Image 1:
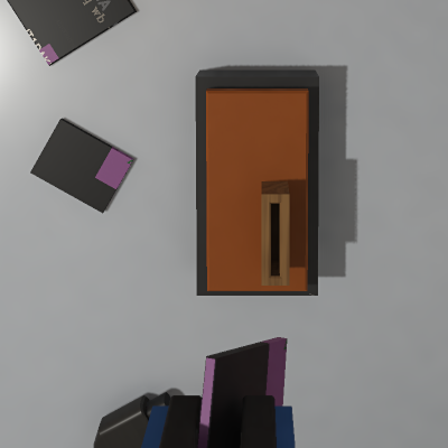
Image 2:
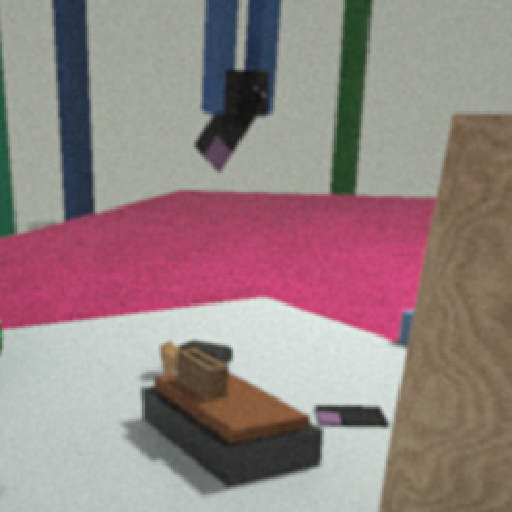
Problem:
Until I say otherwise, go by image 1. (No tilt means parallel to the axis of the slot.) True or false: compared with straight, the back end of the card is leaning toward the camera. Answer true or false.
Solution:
true
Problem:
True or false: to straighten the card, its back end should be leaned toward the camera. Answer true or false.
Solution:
false
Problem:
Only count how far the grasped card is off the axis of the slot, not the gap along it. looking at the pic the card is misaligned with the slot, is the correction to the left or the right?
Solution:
to the right
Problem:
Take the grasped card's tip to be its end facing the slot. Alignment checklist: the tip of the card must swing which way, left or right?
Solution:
left
